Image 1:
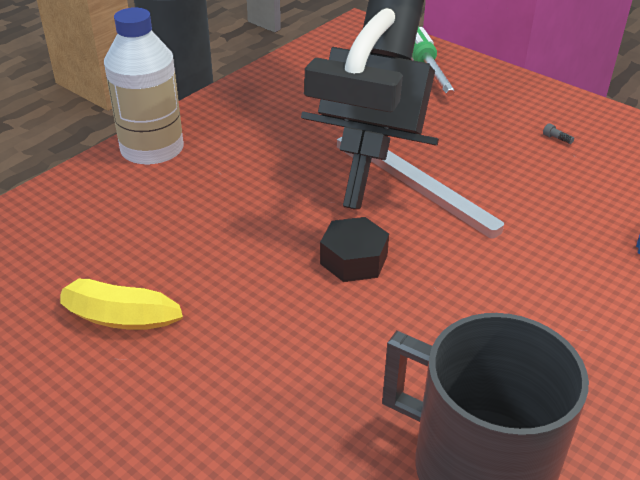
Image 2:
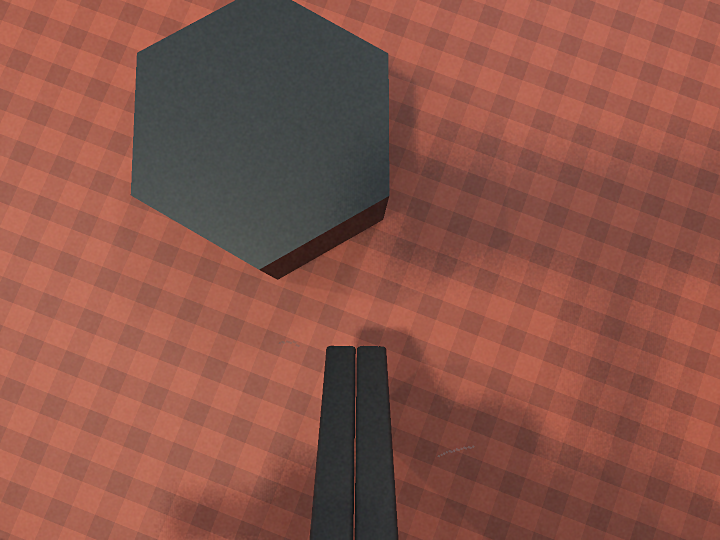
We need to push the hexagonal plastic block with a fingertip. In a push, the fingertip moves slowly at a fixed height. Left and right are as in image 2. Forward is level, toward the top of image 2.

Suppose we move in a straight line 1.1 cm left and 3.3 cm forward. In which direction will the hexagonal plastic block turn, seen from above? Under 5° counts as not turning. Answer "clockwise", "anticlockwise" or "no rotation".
no rotation

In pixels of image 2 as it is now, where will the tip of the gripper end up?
(302, 219)

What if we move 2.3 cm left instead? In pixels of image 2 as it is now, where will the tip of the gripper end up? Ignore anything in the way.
(240, 381)

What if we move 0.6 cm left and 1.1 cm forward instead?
(327, 324)

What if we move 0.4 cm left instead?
(336, 381)

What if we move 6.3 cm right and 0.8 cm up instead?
(694, 386)

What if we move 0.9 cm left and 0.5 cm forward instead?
(309, 354)
